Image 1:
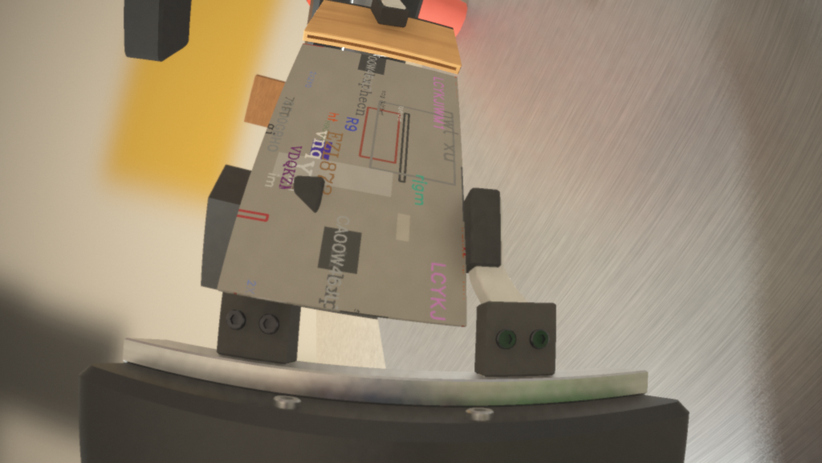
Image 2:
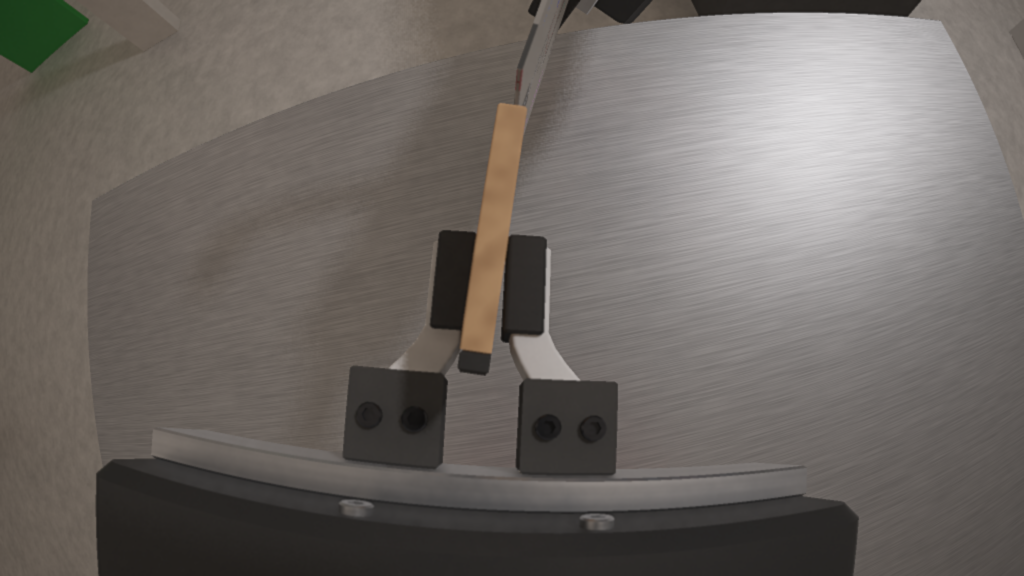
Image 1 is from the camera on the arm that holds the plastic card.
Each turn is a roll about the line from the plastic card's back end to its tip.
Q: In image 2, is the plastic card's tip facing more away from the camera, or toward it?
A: Toward

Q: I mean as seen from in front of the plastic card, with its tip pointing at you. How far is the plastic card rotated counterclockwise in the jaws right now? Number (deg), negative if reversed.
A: 11
